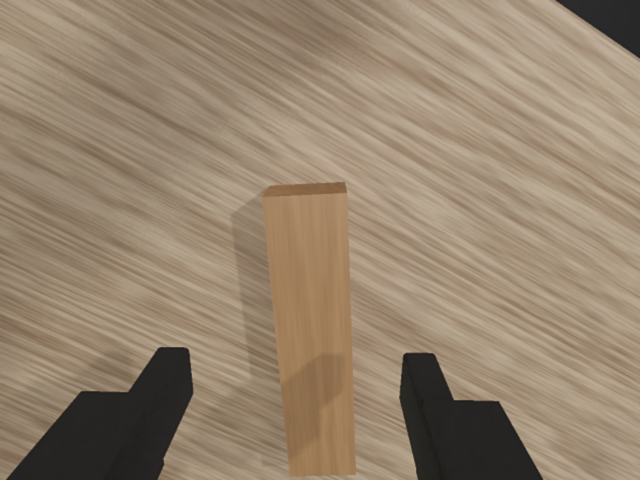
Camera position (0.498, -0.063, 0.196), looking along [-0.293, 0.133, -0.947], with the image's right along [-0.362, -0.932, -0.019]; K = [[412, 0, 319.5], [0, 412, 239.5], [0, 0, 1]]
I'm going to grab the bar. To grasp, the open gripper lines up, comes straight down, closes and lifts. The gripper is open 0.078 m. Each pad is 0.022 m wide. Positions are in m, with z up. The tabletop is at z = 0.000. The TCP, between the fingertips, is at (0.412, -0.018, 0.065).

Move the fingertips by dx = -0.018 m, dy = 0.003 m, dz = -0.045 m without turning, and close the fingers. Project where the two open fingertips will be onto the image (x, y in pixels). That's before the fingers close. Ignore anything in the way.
(231, 343) and (389, 347)

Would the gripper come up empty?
No.
